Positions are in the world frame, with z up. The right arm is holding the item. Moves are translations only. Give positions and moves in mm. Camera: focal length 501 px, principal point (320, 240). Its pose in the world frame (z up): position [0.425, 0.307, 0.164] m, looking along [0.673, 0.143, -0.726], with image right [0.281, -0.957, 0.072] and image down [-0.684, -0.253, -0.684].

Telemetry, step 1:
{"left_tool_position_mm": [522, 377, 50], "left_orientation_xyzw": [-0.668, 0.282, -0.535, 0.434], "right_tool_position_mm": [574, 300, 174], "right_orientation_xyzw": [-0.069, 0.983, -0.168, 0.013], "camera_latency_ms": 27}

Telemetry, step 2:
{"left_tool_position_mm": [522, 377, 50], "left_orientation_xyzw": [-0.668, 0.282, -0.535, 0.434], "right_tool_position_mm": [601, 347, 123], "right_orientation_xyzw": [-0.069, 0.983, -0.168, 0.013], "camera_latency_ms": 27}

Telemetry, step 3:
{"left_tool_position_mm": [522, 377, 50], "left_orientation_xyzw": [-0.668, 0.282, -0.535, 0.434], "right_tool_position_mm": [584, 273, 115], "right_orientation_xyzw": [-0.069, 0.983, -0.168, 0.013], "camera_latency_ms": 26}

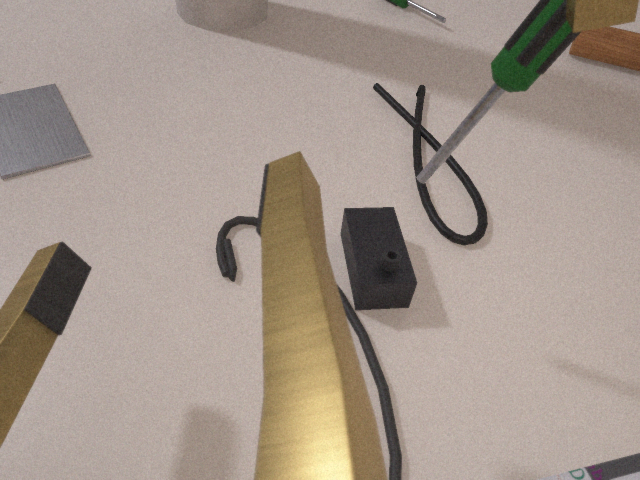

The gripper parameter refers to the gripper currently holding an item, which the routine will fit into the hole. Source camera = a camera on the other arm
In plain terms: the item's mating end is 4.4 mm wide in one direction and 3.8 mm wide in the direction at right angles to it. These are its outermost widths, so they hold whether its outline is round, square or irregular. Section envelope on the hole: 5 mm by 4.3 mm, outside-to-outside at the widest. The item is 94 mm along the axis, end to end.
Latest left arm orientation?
[-0.668, 0.282, -0.535, 0.434]
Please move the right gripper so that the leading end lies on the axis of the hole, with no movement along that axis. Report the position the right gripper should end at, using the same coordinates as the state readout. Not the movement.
[583, 276, 115]
